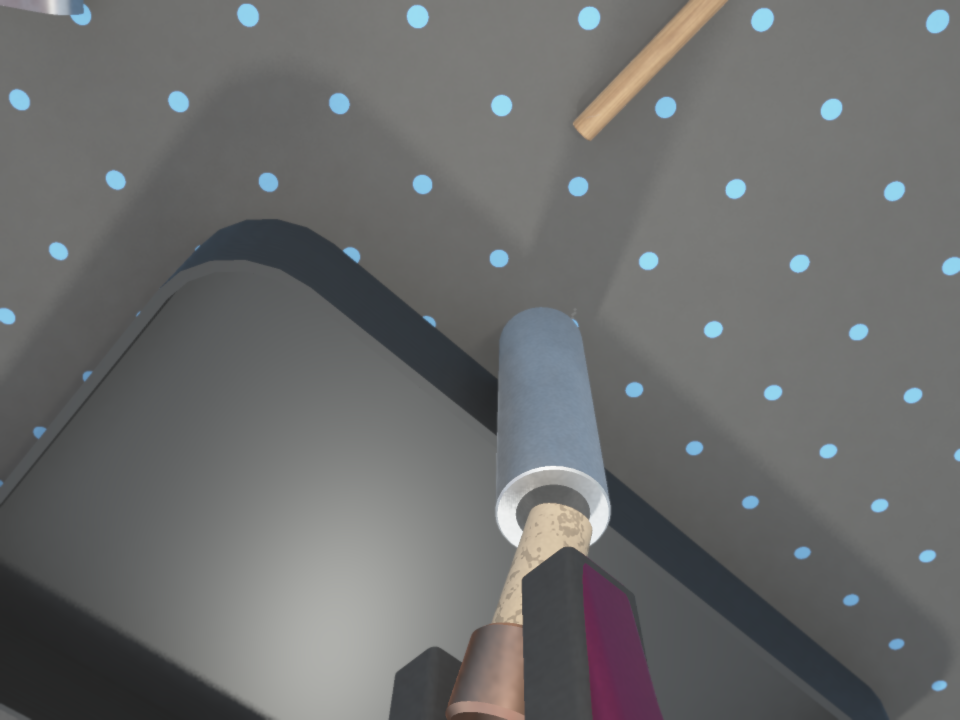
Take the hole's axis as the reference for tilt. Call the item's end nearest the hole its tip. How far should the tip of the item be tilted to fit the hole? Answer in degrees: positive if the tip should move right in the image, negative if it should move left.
-17°
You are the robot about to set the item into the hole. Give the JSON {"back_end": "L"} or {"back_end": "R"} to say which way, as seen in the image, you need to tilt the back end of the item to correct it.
{"back_end": "R"}
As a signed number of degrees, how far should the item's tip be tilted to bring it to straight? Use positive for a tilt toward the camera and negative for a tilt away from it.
-14°
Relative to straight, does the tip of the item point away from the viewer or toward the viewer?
toward
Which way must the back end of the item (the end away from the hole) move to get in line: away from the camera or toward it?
Toward it
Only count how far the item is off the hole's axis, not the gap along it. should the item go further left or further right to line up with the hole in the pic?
further left
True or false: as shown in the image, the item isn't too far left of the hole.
True
